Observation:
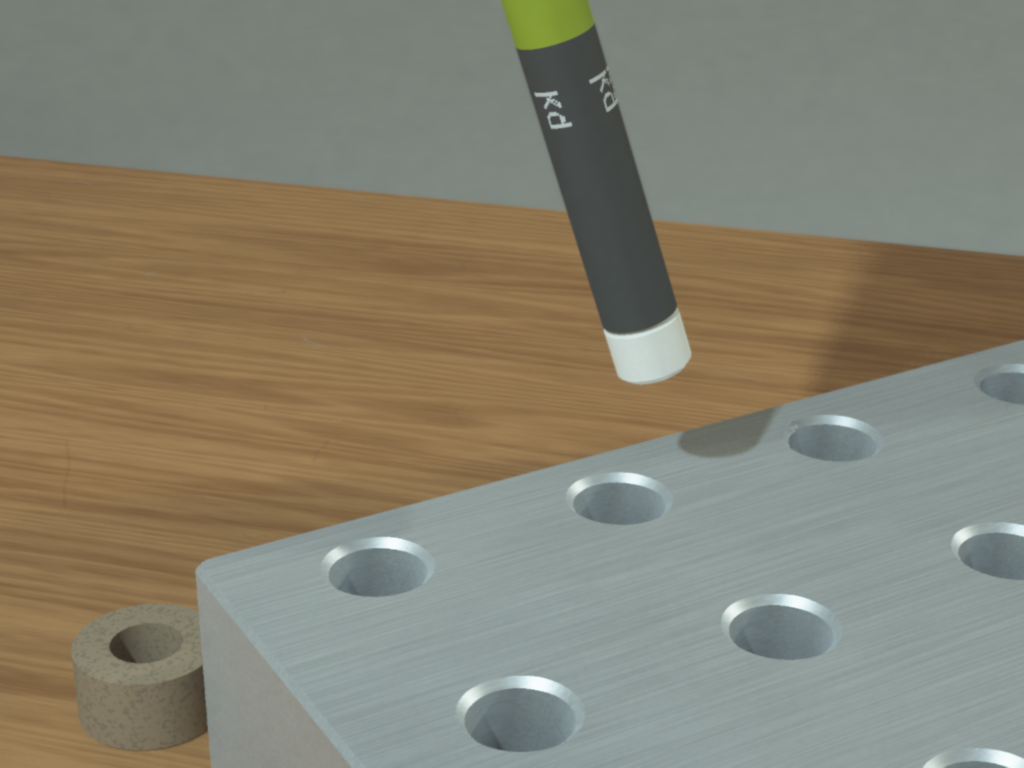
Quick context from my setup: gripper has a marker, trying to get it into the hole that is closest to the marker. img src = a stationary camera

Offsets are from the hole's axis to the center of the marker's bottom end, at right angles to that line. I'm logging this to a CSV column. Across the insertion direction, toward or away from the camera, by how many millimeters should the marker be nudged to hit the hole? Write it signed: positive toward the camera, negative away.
4
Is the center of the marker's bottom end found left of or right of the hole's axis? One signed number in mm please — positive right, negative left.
5
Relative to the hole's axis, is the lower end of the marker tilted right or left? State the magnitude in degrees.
17 degrees right
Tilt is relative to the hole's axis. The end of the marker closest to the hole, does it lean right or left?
It leans right.
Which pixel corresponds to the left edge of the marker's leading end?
(625, 375)
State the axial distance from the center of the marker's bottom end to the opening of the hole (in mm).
20
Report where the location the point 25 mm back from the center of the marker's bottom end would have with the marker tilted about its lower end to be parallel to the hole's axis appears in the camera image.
(661, 214)
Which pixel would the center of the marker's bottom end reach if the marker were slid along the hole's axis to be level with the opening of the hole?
(651, 486)
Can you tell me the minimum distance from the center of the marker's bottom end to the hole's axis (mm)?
6
